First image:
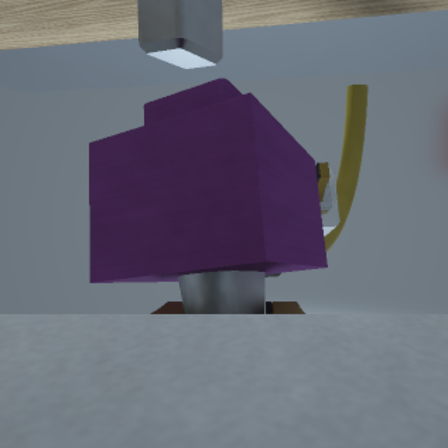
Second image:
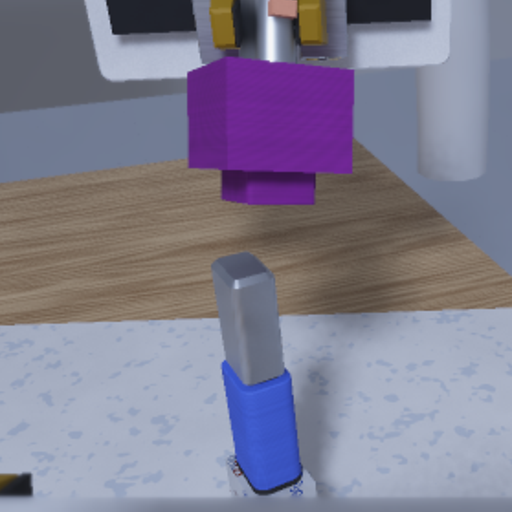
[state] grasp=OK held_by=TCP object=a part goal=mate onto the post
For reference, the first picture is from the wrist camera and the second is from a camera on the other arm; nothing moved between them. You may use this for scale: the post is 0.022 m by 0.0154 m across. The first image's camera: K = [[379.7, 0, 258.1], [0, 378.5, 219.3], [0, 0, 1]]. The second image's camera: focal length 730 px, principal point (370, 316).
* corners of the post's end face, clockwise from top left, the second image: (215, 259), (247, 250), (268, 271), (234, 280)
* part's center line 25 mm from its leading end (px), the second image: (267, 123)

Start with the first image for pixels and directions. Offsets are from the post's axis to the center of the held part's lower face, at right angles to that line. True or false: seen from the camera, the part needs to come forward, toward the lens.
False

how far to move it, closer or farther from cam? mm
farther, 12 mm
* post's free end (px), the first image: (183, 59)
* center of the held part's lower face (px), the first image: (213, 115)
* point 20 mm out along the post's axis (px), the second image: (233, 207)
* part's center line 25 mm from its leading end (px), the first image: (220, 209)
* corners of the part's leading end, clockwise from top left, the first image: (140, 104), (224, 75), (274, 125), (205, 143)

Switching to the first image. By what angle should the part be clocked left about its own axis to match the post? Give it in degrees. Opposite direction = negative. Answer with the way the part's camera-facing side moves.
2

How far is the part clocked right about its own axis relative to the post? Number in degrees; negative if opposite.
2
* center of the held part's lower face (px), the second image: (266, 202)
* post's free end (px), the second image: (241, 265)

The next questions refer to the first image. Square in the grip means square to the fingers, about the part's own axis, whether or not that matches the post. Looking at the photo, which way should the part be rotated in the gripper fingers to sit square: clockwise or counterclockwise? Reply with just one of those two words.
clockwise

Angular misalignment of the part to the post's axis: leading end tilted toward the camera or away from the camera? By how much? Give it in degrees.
20 deg away
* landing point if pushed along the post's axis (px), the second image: (271, 248)

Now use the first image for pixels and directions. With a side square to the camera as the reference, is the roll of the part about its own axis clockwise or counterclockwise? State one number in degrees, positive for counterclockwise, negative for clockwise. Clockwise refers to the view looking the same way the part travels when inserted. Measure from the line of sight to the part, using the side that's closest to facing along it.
28
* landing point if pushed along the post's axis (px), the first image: (212, 47)
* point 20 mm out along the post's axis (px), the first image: (185, 132)
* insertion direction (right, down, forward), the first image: [0.00, -0.99, -0.14]

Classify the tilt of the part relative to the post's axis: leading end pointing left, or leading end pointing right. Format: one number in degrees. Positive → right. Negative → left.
-2

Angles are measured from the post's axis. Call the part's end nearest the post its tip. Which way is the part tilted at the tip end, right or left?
Left
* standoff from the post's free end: 17 mm
